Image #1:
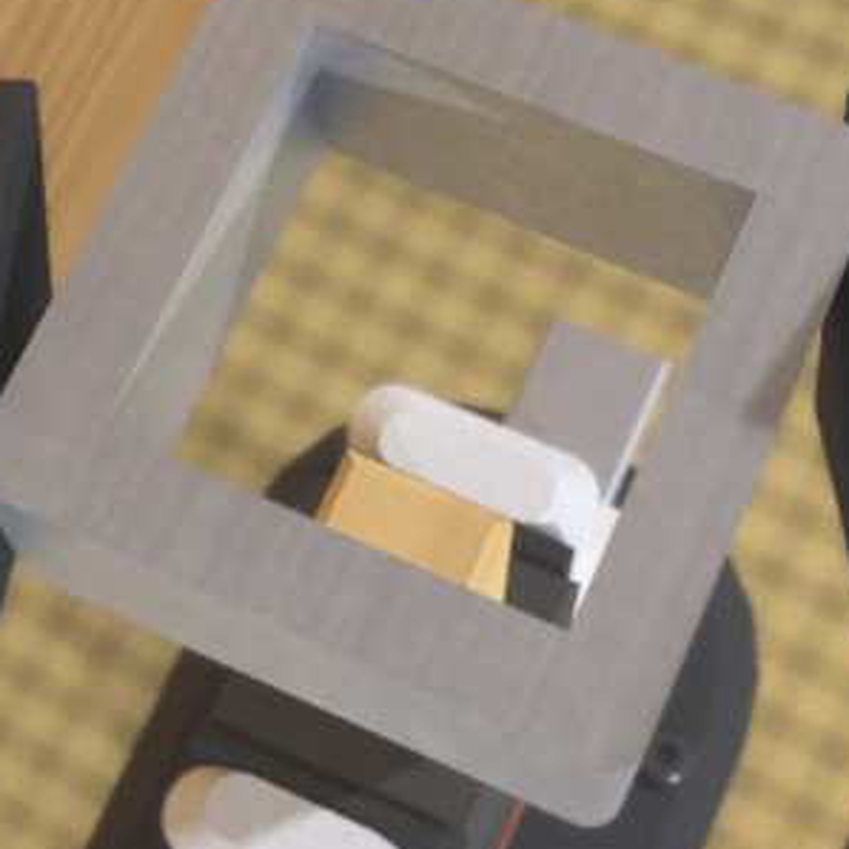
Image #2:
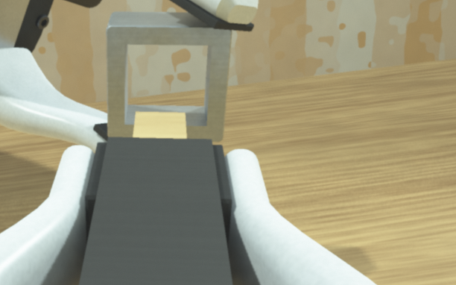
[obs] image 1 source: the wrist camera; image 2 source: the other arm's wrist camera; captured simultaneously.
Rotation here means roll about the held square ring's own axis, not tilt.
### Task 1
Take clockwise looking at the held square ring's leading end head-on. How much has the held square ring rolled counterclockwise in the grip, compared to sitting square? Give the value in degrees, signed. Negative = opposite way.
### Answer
+23
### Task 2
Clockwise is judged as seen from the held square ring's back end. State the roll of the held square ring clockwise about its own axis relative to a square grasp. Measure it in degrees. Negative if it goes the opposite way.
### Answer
+23
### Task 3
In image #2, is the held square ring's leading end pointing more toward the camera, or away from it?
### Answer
Toward
